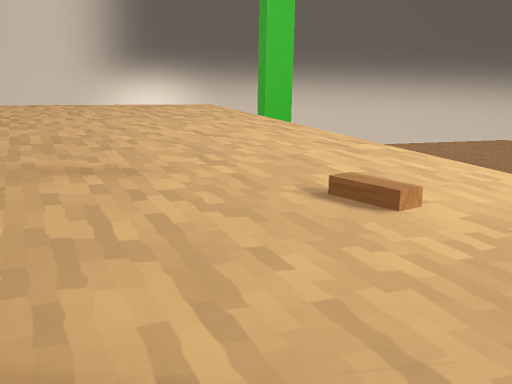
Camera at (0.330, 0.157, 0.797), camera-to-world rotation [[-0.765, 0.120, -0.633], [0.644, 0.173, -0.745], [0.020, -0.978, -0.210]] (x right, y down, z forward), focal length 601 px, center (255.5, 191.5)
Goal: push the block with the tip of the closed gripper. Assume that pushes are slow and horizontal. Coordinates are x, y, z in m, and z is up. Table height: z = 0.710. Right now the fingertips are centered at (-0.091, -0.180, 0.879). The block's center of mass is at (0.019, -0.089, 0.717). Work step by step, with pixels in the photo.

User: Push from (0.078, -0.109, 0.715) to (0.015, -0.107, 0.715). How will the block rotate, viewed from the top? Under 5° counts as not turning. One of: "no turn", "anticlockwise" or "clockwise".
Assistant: Center of mass: (373, 190)
Path: (287, 198) to (355, 187)
Looking along the push, its line passes 0.018 m left of the center of mass.
Pushing on the left turns it clockwise.
Answer: clockwise
